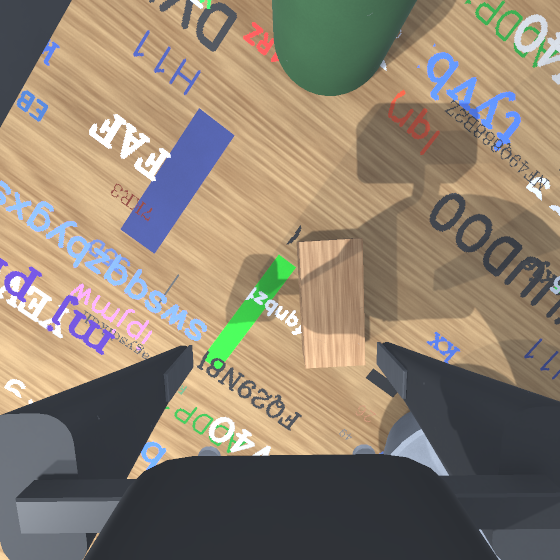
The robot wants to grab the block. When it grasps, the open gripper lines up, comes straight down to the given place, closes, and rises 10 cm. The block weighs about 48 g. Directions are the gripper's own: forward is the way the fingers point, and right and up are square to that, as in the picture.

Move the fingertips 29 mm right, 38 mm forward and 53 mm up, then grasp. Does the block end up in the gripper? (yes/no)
yes

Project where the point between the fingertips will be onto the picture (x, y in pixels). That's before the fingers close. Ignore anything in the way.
(327, 251)

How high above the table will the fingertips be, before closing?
9 mm

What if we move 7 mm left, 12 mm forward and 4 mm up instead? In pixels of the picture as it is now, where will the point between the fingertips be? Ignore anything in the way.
(271, 340)

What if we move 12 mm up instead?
(284, 332)
